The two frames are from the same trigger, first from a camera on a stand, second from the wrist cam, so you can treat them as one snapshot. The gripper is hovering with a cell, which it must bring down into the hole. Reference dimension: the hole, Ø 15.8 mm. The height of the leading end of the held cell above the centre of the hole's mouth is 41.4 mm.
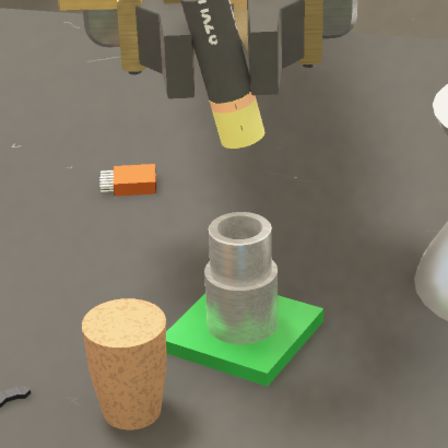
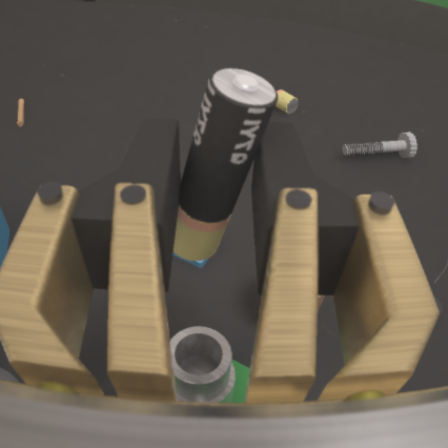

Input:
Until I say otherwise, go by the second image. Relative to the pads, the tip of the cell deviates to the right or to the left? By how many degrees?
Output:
Left, 13°

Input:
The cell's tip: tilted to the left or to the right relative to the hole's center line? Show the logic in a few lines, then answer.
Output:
Tip at (192, 240)
50 mm back along its center line: (244, 85)
If it were straight, that would be at (189, 72)
The difference has a component of 54.7 px to the right
At about 5.02 px/mm, that's 54.7 / 5.02 = 10.9 mm
Its top leans asin(10.9 / 50) = 13° that way, so its tip points to the left
So: Left

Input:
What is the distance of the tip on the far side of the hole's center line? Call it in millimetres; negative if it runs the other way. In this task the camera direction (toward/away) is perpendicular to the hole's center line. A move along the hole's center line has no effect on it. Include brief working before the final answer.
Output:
The second image: tip at (192, 240), hole at (198, 353)
The first image: tip at (243, 138), hole at (239, 227)
Let g be the gap along the axis, d the offset away from the second image's camera, and s the offset to the right in the second image
s ≈ -0.7 mm
In the second image it looks 30.8 mm out along the axis: 0.44 g + 0.9 d + 0.01 s = 30.8
In the first image it looks 28.3 mm out along the axis: 0.86 g - 0.52 d - 0.04 s = 28.3
Solving: g = 41.3 mm, d = 14.0 mm
So: 14.0

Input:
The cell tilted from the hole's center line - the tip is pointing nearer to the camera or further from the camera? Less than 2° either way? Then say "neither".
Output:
Further
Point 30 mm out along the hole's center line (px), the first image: (237, 150)
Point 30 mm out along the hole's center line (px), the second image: (197, 305)
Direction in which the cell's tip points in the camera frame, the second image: [-0.26, 0.71, 0.65]
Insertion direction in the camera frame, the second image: [-0.04, 0.77, 0.64]
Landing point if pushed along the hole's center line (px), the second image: (195, 318)
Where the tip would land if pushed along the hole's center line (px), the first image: (246, 248)
